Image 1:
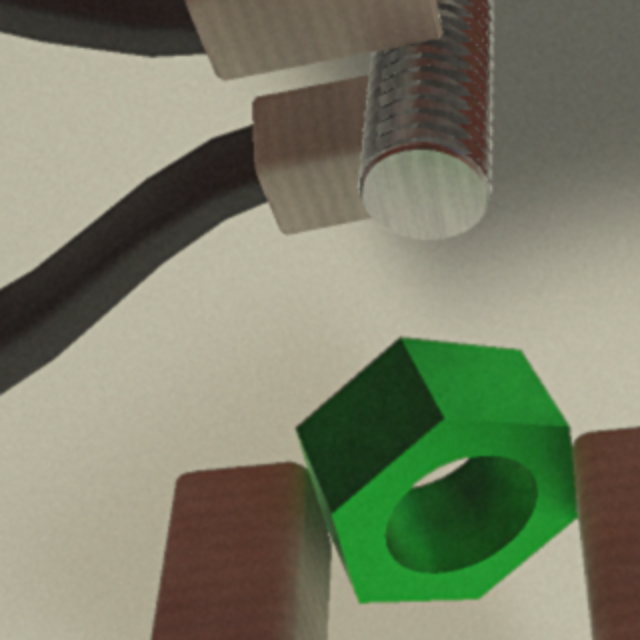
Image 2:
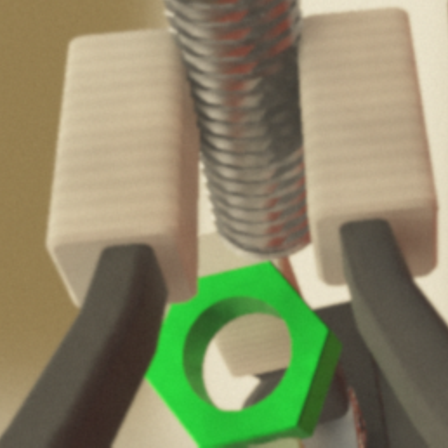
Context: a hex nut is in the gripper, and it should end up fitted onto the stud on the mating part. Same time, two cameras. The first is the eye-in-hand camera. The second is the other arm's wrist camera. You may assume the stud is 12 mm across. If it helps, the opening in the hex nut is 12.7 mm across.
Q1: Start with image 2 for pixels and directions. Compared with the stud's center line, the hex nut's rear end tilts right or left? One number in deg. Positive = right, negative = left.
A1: +9
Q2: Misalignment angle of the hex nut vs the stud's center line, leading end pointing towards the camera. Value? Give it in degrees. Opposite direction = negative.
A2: +23
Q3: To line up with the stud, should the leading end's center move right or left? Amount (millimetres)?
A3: 6.6 mm right
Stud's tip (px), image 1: (424, 196)
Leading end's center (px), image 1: (419, 432)
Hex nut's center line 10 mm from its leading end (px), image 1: (462, 514)
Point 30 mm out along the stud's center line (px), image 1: (409, 474)
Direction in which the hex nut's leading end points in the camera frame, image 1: [-0.43, -0.64, 0.63]
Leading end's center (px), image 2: (236, 351)
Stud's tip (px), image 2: (271, 218)
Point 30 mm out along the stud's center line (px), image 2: (300, 381)
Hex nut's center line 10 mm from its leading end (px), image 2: (254, 365)
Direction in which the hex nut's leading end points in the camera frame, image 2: [-0.10, -0.44, -0.89]
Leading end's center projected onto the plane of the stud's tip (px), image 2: (208, 231)
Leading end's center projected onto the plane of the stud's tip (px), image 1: (428, 248)
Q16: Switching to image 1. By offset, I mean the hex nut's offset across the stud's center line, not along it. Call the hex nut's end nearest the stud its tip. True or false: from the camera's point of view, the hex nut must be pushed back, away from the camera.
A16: False
